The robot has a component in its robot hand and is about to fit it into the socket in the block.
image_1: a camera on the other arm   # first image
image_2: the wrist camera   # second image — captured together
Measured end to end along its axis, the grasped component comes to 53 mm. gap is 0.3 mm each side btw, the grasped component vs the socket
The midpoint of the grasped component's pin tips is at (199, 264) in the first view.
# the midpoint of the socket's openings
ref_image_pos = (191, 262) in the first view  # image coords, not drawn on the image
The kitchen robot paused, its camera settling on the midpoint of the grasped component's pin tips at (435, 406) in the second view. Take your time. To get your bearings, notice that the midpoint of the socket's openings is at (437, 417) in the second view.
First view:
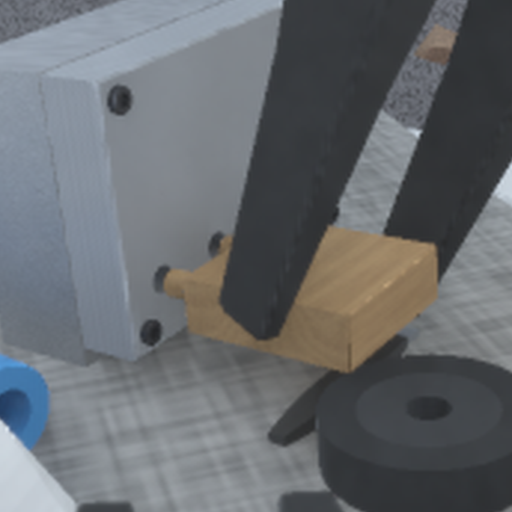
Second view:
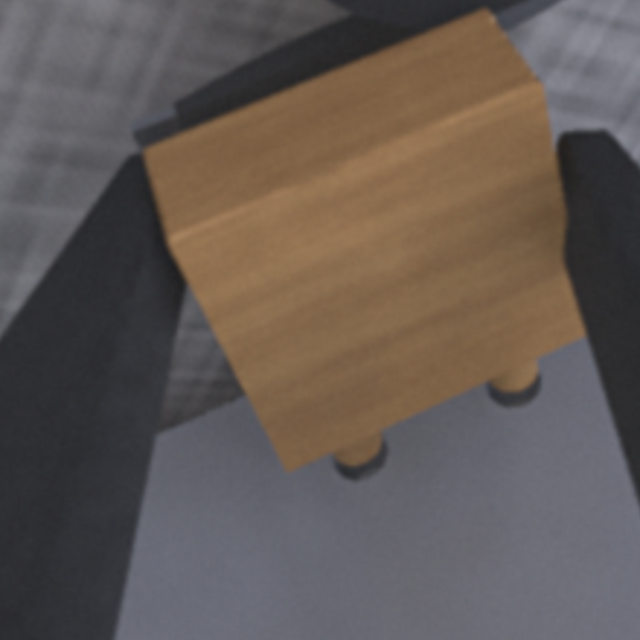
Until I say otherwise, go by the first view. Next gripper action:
It's lined up and straight, so slide it straight in.

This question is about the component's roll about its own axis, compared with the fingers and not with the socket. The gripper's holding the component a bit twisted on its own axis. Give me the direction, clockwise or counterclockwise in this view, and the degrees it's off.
Counterclockwise, 17°

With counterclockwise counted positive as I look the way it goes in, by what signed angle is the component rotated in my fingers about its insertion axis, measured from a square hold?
17°
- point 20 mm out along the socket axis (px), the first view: (259, 277)
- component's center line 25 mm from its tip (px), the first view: (286, 283)
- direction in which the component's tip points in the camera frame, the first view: [-0.80, -0.21, 0.56]
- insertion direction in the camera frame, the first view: [-0.80, -0.21, 0.56]
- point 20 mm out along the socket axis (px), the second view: (406, 326)
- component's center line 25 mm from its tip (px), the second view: (395, 286)
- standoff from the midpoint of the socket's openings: 2.6 mm
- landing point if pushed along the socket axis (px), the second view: (439, 417)
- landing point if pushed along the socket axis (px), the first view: (190, 262)
